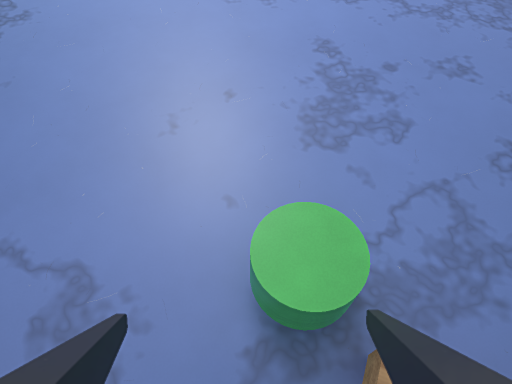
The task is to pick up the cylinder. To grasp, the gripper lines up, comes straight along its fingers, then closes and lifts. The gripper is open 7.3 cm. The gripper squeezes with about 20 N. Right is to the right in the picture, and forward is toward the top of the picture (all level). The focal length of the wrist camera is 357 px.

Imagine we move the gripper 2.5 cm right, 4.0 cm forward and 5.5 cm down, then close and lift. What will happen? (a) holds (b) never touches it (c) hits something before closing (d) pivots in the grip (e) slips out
a

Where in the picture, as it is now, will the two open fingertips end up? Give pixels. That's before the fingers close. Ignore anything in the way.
(226, 269) and (373, 267)
